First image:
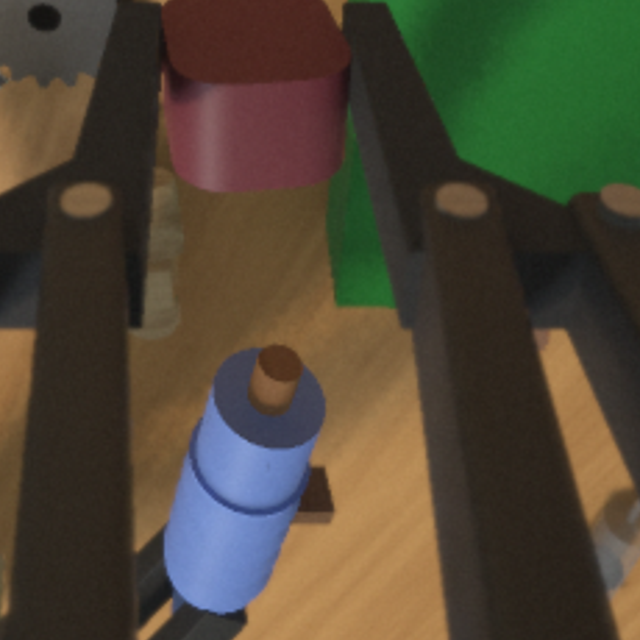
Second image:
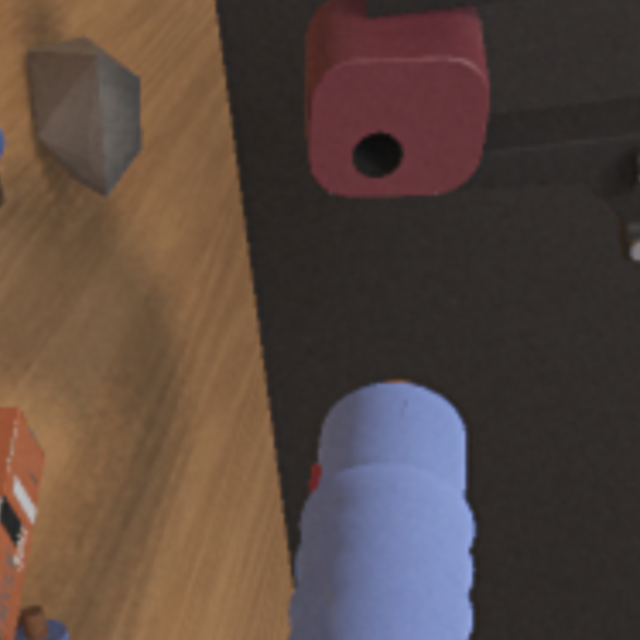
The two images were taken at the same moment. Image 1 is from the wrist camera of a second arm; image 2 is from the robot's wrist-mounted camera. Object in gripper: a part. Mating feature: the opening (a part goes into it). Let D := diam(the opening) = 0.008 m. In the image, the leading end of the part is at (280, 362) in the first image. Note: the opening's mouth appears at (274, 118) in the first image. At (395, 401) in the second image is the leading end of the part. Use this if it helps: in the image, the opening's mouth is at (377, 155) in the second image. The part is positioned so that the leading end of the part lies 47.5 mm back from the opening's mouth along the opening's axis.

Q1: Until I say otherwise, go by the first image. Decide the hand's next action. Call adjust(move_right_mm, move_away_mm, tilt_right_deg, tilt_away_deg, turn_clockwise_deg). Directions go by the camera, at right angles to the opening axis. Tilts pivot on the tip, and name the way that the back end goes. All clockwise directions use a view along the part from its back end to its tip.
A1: adjust(-2.3, -0.3, 11, -4, 0)
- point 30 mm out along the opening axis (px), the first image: (268, 280)
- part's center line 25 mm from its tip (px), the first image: (250, 453)
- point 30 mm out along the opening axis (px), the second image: (388, 296)
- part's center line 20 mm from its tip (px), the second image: (388, 500)
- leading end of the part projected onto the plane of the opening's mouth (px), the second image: (378, 168)
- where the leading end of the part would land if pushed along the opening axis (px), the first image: (290, 118)
